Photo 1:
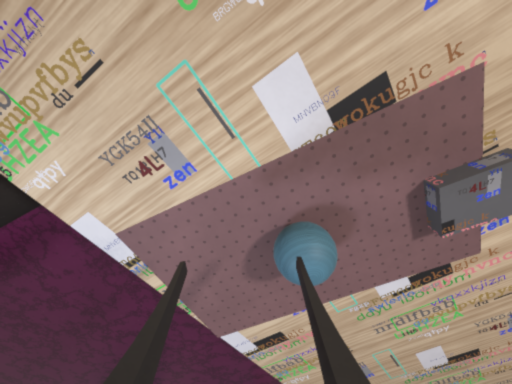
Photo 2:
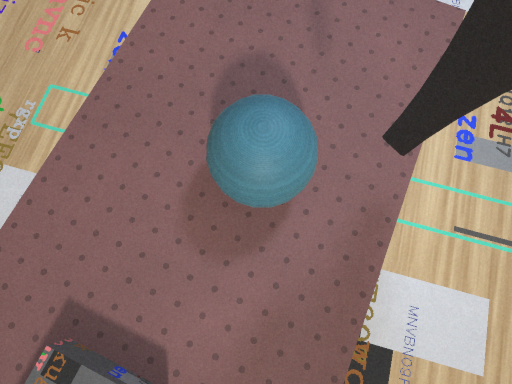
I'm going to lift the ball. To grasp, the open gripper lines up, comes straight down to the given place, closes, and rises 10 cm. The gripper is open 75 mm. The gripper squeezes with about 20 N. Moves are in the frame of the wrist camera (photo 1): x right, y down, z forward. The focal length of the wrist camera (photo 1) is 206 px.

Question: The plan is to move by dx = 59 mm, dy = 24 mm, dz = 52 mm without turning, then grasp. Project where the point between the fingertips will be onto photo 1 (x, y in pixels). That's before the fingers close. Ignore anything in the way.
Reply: [308, 270]

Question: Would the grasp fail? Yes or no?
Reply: Yes
